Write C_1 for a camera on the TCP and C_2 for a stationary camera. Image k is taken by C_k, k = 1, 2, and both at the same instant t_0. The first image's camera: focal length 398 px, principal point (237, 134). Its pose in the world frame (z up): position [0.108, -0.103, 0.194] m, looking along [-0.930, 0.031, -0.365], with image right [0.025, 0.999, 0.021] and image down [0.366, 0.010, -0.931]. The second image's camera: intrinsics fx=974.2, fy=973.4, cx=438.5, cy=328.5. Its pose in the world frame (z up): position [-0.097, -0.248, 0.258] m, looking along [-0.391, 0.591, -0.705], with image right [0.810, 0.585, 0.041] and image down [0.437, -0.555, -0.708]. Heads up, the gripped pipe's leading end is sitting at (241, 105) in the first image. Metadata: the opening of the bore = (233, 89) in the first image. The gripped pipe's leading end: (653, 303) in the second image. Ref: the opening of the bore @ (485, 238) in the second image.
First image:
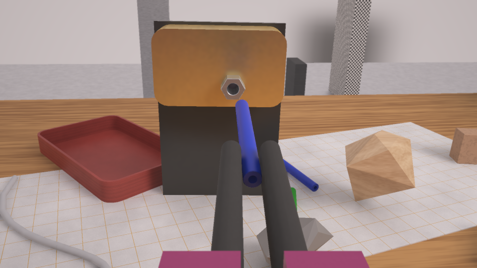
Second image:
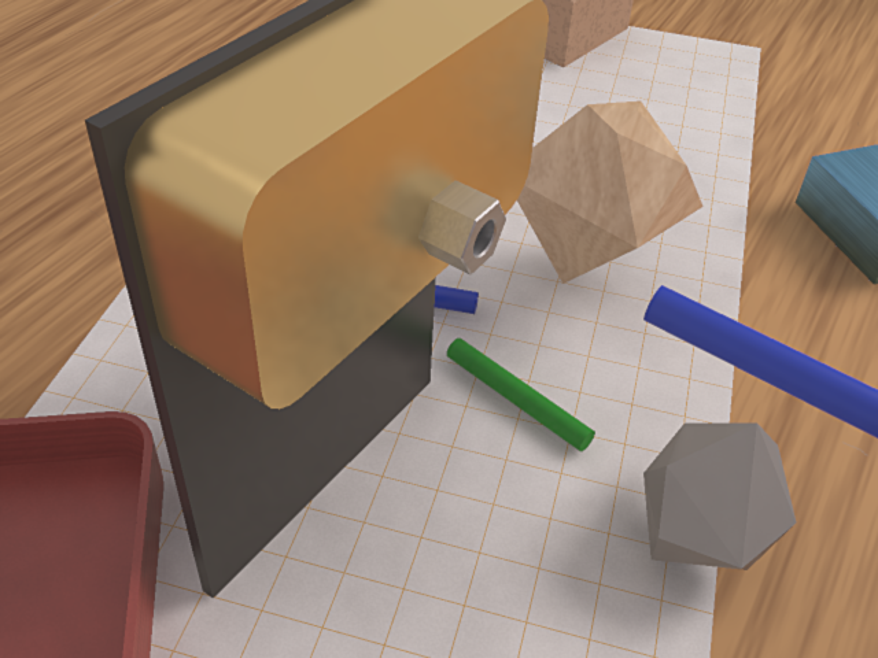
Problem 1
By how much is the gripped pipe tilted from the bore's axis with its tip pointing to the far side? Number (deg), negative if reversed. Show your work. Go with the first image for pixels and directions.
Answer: If it were straight, the gripped pipe would be seen about 17° from end-on
It's seen about 19° from end-on
Its tail end leans 19 - 17 = 2° to the far side, so its tip points to the near side
Answer: -2
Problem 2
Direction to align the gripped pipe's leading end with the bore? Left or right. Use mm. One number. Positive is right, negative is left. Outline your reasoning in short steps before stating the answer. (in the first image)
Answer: Tip at (241, 105), bore at (233, 89)
Gap along the axis ≈ 40.5 mm
Pushed straight in, it lands at (239, 89)
Its miss has a component of 6.8 px right
Scale that way ≈ 1.32 px/mm
Offset = 6.8 / 1.32 = 5.2 mm
Answer: -5.2
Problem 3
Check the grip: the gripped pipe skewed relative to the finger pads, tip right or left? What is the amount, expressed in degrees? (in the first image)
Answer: left, 2 deg
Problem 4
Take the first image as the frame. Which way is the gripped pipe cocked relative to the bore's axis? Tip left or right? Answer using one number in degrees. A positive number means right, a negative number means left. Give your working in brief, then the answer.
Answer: Tip at (241, 105)
50 mm back along its center line: (246, 136)
If it were straight, that would be at (245, 133)
The difference has a component of 1.0 px right
At about 1.84 px/mm, that's 1.0 / 1.84 = 0.5 mm
Its tail end leans asin(0.5 / 50) = 1° that way, so its tip points left
Answer: -1
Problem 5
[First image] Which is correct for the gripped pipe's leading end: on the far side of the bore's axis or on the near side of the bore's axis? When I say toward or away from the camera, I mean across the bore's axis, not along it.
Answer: far side
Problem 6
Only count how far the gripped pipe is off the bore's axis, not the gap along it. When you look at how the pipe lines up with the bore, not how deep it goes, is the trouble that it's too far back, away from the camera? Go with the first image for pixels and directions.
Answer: Yes
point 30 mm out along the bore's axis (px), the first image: (233, 100)
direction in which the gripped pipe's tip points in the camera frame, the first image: [-0.04, -0.40, 0.92]
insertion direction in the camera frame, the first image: [-0.03, -0.37, 0.93]
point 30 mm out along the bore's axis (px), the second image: (599, 293)
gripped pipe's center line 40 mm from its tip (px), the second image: (831, 391)
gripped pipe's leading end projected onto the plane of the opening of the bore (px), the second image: (497, 228)
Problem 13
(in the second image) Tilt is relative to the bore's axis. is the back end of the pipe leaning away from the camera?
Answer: yes
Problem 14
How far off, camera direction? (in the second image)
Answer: 4.1 mm too far from the camera.
